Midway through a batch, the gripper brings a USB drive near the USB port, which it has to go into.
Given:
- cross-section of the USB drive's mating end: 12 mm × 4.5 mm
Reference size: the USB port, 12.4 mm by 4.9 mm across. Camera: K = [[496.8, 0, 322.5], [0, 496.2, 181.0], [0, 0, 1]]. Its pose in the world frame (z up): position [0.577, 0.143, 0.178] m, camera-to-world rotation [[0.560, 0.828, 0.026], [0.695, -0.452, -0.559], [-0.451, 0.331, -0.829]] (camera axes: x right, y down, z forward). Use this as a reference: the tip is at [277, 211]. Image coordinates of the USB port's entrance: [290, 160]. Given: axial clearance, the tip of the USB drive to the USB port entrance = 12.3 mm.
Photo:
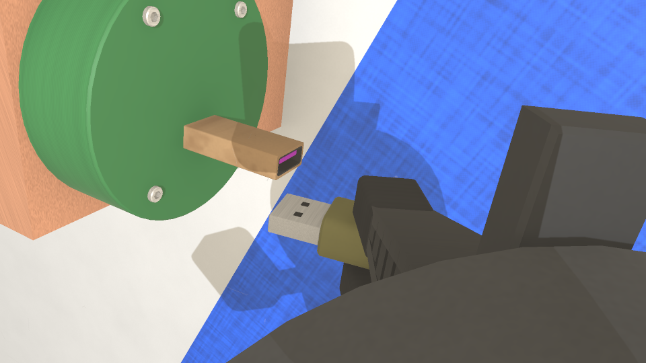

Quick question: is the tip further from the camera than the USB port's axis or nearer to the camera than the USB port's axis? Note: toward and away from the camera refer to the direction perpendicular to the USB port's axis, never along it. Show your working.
Tip at [277, 211], USB port at [290, 160]
Gap along the axis ≈ 12.3 mm
Pushed straight in, it lands at [234, 195]
Its miss has a component of 40.8 px nearer to the camera
Scale that way ≈ 1.79 px/mm
Offset = 40.8 / 1.79 = 22.8 mm
Final answer: nearer
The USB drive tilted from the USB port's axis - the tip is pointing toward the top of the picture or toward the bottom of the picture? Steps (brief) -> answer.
Tip at [277, 211]
10 mm back along its center line: [318, 222]
If it were straight, that would be at [315, 225]
The difference has a component of 3.8 px toward the top of the picture
At about 4.42 px/mm, that's 3.8 / 4.42 = 0.9 mm
Its tail end leans asin(0.9 / 10) = 5° that way, so its tip points toward the bottom of the picture
Final answer: down
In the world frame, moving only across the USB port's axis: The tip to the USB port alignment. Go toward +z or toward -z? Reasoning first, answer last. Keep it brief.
Move toward the bottom of the picture ≈ -13.4 mm, along [0.60, -0.64, 0.49]
Move further from the camera ≈ 22.9 mm, along [0.33, -0.35, -0.87]
z: -13.4 × 0.49 + 22.9 × -0.87 = -26.5 mm
Final answer: -z
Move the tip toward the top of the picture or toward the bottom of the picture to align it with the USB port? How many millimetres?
up, 13.4 mm
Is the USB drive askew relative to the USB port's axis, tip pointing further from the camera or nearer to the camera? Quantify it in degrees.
nearer, 10 degrees
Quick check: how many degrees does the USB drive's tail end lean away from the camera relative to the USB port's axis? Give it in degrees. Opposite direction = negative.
10
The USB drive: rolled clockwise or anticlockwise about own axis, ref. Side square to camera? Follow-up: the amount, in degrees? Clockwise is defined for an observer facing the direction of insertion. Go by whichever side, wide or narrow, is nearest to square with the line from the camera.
anticlockwise, 31 degrees
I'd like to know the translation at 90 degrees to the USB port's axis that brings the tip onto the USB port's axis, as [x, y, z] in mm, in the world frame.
[-0.4, 0.4, -26.5]
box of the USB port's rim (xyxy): [277, 146, 301, 175]
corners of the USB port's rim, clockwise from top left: [279, 159], [301, 146], [299, 162], [277, 175]
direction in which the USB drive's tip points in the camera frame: [-0.95, -0.23, 0.19]
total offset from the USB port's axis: 26.5 mm
